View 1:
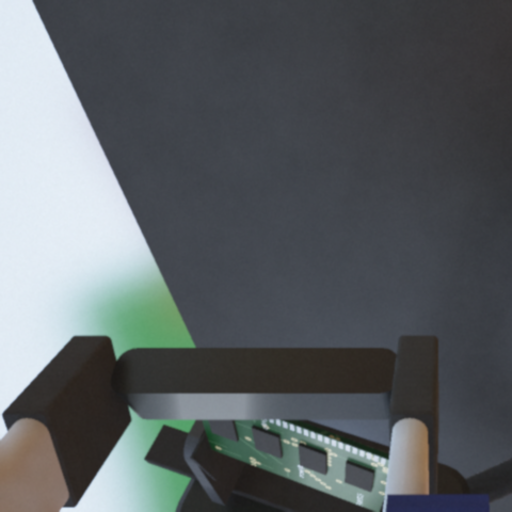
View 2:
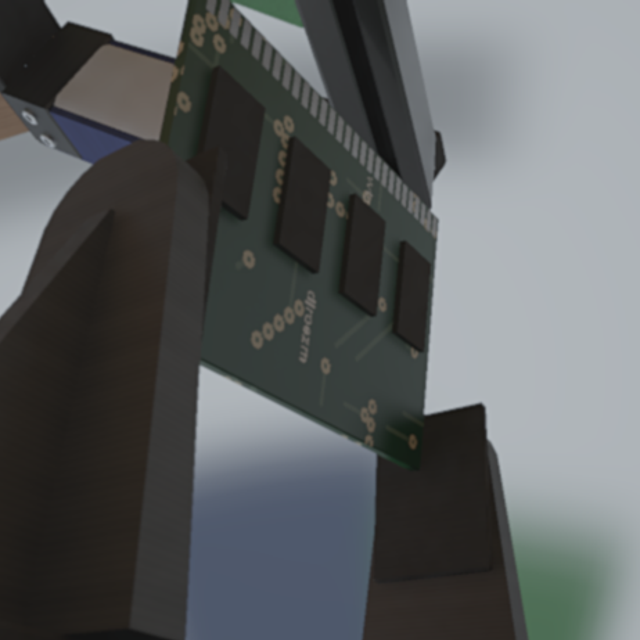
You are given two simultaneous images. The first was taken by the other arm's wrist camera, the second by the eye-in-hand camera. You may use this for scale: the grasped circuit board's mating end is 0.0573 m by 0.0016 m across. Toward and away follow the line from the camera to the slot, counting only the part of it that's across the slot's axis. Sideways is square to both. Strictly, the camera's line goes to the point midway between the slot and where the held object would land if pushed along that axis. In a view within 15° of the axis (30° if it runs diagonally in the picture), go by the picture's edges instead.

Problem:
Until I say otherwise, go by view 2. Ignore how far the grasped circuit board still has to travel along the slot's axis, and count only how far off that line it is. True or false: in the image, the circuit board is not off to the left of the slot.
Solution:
False

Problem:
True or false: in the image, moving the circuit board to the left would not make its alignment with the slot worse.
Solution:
False

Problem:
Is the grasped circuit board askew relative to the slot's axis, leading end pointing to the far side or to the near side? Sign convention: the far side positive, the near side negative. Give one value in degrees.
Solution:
-8

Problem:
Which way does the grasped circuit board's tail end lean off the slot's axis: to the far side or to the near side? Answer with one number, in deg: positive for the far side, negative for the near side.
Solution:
+8

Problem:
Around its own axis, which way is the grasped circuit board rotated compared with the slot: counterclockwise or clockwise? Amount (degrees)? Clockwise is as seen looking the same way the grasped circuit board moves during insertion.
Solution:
counterclockwise, 18°

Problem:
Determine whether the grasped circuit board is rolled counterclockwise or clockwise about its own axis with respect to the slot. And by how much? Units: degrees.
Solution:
counterclockwise, 18°

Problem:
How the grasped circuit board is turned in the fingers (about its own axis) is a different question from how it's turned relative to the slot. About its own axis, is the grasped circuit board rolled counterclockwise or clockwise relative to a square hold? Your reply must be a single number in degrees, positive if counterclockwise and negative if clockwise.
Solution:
0

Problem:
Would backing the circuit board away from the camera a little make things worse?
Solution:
No

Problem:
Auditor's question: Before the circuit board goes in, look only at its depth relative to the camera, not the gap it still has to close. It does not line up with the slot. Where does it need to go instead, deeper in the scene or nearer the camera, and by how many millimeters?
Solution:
Deeper in the scene, 2.2 mm
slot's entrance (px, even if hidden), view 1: (272, 396)
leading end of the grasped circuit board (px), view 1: (290, 420)
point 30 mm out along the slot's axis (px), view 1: (294, 440)
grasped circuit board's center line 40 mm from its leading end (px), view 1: (296, 476)
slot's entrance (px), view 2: (364, 78)
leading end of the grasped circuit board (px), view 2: (339, 120)
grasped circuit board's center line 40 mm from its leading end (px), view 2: (304, 398)
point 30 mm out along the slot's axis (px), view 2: (345, 247)
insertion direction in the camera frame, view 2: [0.10, -0.88, 0.46]
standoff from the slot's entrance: 10.7 mm
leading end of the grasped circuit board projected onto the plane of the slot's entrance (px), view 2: (346, 64)
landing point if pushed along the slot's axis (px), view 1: (282, 403)
